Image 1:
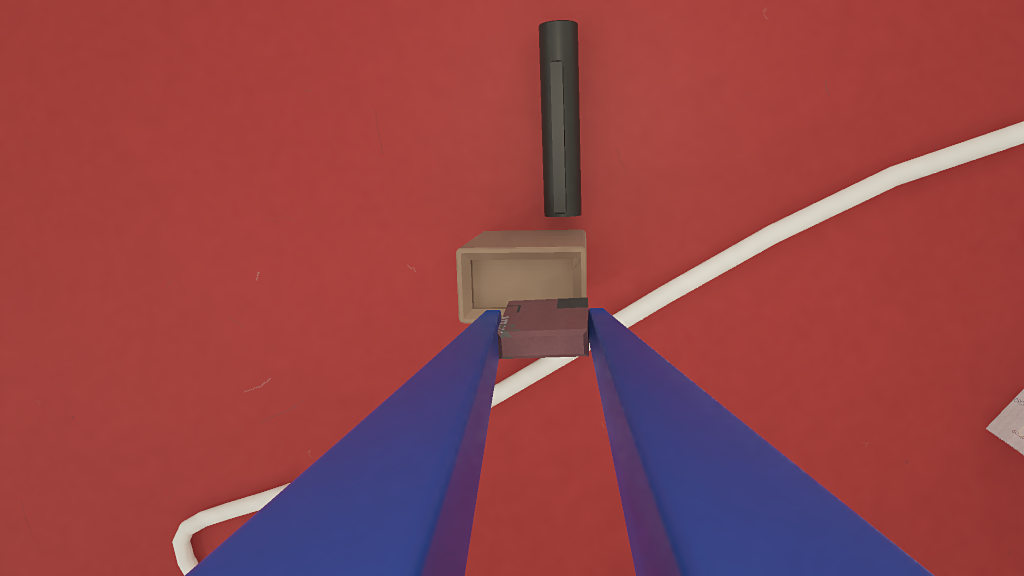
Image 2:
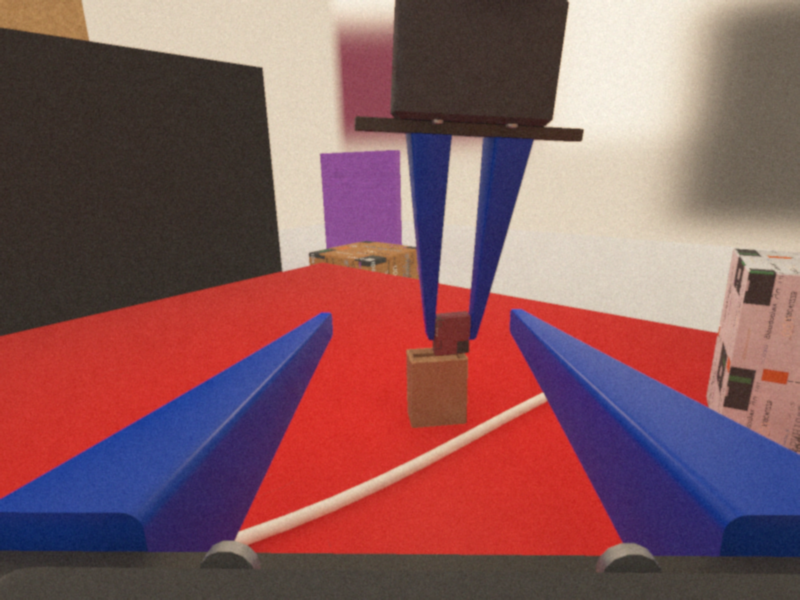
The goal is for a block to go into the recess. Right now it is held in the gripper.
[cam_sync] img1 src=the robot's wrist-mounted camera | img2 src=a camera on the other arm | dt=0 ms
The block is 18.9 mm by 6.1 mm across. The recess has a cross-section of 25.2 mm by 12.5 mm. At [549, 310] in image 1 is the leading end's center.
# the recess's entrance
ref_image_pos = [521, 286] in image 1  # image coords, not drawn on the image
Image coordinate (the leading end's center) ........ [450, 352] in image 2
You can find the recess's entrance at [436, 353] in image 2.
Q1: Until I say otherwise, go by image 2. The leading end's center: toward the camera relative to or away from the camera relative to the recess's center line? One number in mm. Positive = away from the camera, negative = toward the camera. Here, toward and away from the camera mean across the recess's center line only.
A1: -4
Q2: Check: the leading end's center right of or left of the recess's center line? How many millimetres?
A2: right, 8 mm
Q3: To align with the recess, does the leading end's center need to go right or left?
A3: left
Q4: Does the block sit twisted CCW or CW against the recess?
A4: It sits twisted 3° CCW.
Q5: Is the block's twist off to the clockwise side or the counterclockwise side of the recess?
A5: counterclockwise
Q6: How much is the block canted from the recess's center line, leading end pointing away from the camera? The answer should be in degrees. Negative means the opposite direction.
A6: 5
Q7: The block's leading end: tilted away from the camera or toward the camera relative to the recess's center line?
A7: away
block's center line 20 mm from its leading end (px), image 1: [543, 339]
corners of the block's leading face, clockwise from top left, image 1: [513, 303], [584, 300], [584, 316], [515, 319]
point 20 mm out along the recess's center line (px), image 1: [512, 303]
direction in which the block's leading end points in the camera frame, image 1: [0.11, -0.28, 0.95]
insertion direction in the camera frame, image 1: [0.11, -0.19, 0.98]
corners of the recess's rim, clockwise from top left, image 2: [412, 351], [455, 348], [461, 356], [415, 360]
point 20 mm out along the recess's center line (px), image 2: [436, 319]
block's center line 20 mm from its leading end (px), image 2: [451, 319]
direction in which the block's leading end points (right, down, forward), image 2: [0.02, 0.93, 0.37]
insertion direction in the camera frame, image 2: [0.02, 0.96, 0.28]
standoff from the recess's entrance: 2 mm
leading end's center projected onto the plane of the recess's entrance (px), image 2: [450, 356]
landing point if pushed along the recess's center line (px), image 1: [549, 307]
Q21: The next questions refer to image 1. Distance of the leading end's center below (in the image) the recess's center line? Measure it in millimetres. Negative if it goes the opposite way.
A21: 5
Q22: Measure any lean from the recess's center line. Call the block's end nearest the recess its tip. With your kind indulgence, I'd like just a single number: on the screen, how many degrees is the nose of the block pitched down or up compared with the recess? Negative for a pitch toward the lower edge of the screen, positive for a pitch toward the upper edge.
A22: +5°
